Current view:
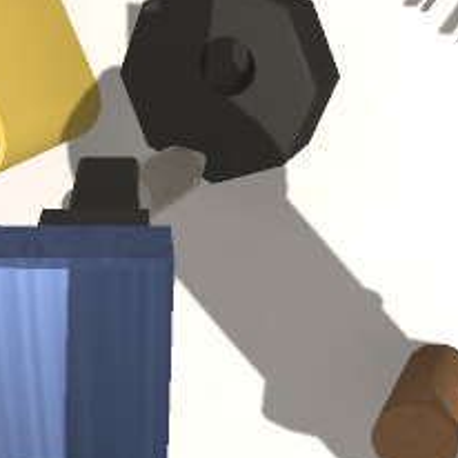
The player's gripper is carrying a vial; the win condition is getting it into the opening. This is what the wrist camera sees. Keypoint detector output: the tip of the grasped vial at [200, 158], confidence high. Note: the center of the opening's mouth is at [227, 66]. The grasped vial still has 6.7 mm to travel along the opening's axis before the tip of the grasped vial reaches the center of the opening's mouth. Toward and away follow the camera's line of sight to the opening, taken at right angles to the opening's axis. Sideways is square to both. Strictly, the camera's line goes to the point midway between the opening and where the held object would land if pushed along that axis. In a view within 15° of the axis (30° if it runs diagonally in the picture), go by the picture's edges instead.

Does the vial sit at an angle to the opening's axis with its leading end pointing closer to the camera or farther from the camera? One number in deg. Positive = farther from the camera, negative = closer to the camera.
-2
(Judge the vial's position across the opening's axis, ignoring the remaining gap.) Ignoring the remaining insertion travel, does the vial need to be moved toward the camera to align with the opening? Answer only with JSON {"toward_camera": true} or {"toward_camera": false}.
{"toward_camera": true}
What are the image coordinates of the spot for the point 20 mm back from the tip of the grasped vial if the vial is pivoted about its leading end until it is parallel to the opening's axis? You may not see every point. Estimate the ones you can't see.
[167, 179]
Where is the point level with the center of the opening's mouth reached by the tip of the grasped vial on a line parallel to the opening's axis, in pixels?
[210, 152]
